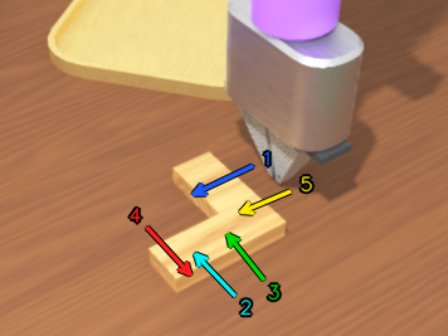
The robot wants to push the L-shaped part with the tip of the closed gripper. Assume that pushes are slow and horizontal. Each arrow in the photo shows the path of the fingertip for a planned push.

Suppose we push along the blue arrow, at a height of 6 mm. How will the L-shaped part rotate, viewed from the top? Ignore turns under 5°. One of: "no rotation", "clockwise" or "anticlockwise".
anticlockwise
